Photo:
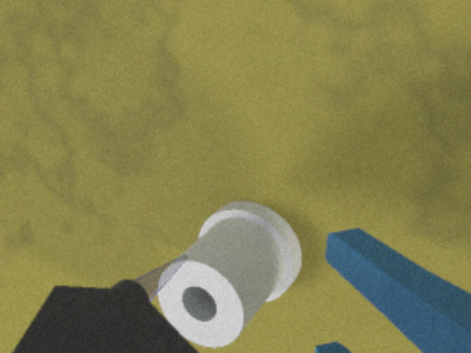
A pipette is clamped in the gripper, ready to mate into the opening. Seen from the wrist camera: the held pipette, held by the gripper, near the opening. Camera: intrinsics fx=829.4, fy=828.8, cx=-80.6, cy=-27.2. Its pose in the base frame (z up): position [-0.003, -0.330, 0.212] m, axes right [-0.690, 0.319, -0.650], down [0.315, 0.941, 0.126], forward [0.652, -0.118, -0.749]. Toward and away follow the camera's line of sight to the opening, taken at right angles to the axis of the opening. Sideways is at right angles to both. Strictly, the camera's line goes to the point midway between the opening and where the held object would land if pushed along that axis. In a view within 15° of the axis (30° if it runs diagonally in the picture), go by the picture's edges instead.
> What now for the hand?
Swing the pipette's back end 6° away from the camera, pivoting on its tip. Move the pipette 8.7 mm down in the image and 11.0 mm away from the camera. Then guide it straight in.
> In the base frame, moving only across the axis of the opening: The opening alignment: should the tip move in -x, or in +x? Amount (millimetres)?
4.8 mm +x
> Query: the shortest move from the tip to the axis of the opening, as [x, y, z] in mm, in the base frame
[4.8, 13.2, 0.0]
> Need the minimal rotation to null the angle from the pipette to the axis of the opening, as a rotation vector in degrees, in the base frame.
[-5, 4, 0]
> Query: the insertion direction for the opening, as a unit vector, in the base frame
[0.00, 0.00, -1.00]
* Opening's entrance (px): (199,303)
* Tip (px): (185,256)
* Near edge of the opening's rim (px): (209,293)
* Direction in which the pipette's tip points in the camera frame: [0.62, -0.02, 0.78]
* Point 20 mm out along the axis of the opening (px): (161,343)
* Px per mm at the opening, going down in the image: 4.9
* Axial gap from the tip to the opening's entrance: 6.4 mm
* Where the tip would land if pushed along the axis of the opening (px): (197,245)
